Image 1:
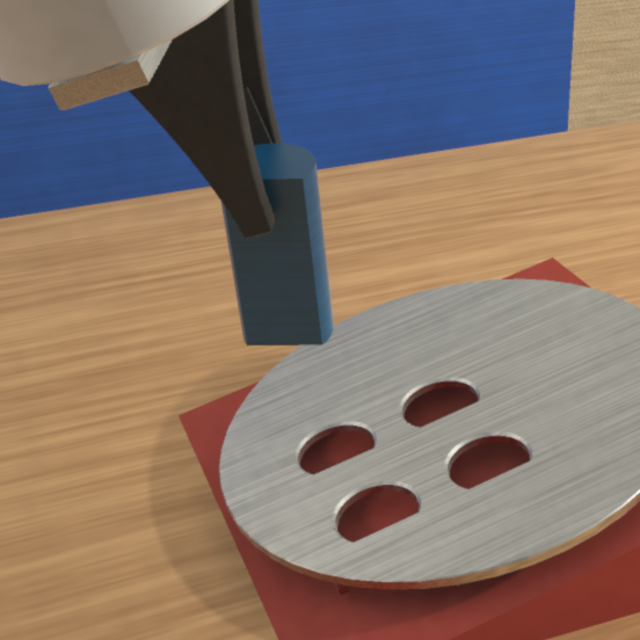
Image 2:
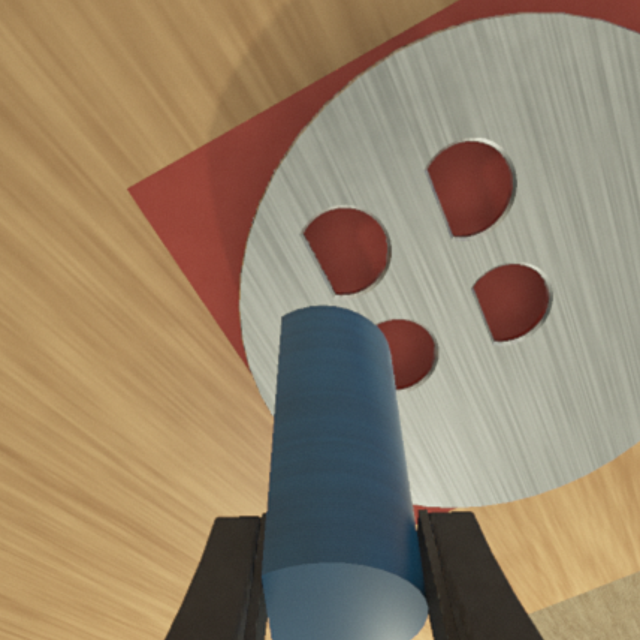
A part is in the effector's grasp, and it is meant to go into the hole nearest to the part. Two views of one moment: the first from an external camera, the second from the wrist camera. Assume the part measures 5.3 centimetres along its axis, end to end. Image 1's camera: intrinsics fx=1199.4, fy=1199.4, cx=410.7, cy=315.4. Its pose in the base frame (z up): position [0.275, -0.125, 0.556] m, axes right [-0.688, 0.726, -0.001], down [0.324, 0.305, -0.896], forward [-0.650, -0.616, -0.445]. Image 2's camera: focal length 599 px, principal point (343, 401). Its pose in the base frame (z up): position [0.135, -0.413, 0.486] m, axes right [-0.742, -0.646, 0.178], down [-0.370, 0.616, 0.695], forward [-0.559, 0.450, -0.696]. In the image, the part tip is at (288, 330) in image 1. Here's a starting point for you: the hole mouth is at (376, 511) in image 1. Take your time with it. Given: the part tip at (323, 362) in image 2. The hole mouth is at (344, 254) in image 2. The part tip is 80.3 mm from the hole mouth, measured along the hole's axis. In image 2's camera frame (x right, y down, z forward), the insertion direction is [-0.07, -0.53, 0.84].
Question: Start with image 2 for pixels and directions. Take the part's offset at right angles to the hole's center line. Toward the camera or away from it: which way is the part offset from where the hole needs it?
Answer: Toward
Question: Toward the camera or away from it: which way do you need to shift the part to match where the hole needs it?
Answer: Away
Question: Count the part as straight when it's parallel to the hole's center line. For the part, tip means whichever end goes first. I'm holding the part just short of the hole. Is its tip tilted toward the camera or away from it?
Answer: Toward the camera.
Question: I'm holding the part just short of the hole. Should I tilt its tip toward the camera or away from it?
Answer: Away from the camera.
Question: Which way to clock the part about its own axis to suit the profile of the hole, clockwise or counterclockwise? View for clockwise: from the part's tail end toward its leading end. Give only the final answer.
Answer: Counterclockwise
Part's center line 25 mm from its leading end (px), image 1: (278, 256)
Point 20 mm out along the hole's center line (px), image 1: (361, 464)
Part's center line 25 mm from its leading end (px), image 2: (324, 457)
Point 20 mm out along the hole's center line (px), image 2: (349, 277)
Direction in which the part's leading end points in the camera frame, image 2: [-0.03, -0.67, 0.74]
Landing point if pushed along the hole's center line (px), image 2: (311, 237)
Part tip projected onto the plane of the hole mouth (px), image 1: (357, 534)
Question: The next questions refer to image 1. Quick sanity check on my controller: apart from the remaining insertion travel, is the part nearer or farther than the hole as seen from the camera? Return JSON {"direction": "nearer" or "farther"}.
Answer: {"direction": "nearer"}
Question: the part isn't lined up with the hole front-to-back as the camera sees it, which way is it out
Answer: forward, toward the camera
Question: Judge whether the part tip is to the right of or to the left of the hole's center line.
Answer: Left
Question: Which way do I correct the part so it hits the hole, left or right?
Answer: right
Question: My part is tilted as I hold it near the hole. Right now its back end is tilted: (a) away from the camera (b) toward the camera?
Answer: b
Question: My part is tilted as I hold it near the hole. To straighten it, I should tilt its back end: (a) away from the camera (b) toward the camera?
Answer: a
